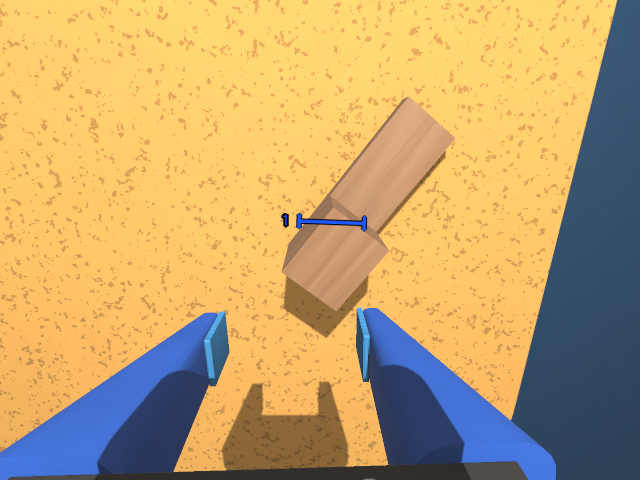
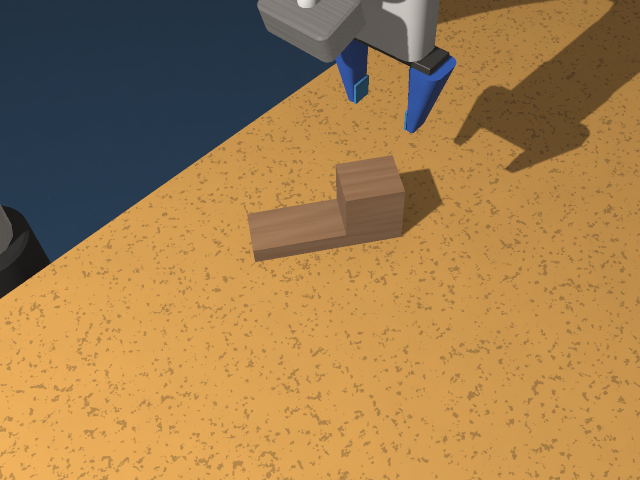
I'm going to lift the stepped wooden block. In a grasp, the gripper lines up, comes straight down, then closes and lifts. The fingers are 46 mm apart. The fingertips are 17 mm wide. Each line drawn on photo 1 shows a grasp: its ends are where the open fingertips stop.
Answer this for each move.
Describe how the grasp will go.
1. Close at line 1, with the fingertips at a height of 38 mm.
A finger hits the stepped wooden block on the way in.
